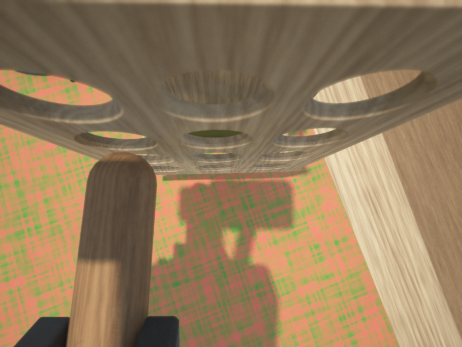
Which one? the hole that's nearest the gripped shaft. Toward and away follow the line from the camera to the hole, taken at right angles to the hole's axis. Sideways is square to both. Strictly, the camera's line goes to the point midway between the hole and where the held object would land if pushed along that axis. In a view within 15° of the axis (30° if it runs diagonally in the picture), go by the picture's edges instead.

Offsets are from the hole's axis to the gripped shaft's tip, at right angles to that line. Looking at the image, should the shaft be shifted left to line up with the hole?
Yes

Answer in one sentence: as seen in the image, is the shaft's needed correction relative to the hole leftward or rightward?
Its needed correction is leftward.

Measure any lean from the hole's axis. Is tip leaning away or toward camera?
away

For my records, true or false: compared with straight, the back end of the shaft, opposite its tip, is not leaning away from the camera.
True

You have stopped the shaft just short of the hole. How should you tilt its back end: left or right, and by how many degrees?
Right, 4°

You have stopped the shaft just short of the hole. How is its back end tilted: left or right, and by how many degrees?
Left, 4°
